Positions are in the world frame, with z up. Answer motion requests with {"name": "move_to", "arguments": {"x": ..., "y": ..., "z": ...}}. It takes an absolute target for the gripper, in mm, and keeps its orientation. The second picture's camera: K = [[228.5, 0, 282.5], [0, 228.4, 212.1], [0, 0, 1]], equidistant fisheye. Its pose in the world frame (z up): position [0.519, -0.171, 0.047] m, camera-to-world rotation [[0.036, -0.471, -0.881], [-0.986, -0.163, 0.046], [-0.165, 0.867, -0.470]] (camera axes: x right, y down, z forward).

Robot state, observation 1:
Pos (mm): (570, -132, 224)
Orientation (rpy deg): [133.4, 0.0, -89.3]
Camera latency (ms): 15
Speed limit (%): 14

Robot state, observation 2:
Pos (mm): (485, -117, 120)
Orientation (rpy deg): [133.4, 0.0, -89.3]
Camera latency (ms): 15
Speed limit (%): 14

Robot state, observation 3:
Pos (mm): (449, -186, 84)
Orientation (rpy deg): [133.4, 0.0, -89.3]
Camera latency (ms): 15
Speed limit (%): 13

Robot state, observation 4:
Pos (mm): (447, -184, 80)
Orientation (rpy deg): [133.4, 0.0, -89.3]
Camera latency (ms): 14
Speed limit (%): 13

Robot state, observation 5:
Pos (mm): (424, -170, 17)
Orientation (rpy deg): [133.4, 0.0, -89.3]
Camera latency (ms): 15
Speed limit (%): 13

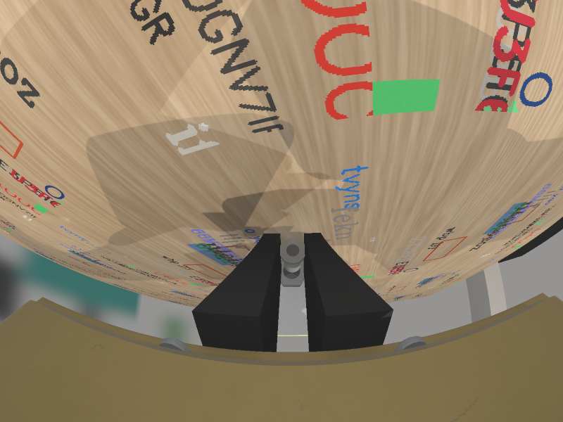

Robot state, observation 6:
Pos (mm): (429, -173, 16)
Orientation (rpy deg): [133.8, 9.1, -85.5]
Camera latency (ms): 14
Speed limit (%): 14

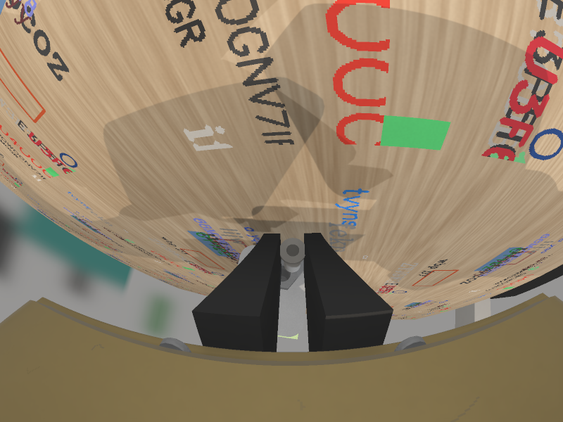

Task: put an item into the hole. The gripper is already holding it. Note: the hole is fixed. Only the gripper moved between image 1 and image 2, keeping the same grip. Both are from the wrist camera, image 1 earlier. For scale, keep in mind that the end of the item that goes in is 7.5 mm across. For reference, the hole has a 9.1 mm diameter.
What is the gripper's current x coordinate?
429

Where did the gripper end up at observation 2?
(485, -117, 120)
